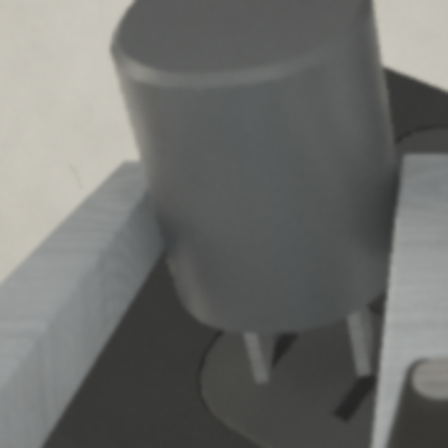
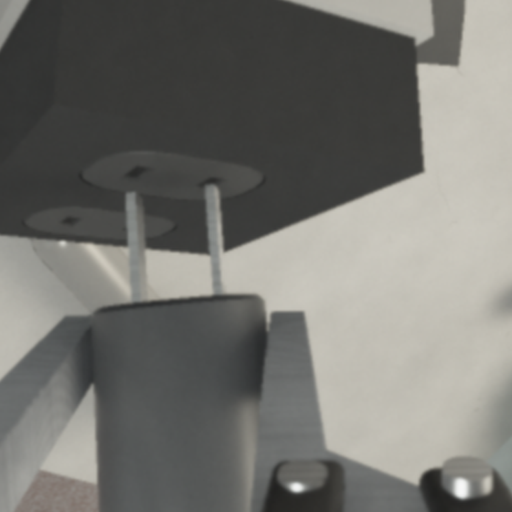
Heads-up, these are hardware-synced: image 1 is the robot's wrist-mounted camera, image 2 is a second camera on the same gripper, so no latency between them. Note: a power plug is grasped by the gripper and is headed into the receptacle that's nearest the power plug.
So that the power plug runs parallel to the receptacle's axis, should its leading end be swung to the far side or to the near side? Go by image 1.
far side
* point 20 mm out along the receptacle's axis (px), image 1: (301, 265)
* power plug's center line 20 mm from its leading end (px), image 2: (180, 313)
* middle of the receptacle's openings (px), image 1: (315, 371)
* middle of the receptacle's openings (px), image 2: (174, 179)

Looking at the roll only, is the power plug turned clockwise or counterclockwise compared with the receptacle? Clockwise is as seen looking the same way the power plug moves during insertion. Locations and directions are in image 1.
counterclockwise

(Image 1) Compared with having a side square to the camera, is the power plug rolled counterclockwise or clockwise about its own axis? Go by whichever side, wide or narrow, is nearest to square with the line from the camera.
clockwise
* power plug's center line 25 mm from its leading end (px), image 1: (284, 208)
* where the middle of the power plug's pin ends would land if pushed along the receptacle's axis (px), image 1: (317, 369)
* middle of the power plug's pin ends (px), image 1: (315, 360)
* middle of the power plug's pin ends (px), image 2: (173, 190)
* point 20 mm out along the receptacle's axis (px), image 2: (170, 301)

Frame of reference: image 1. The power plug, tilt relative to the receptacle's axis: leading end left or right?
right
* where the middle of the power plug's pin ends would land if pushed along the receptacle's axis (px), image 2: (173, 179)
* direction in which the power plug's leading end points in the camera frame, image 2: [-0.10, -0.97, 0.21]
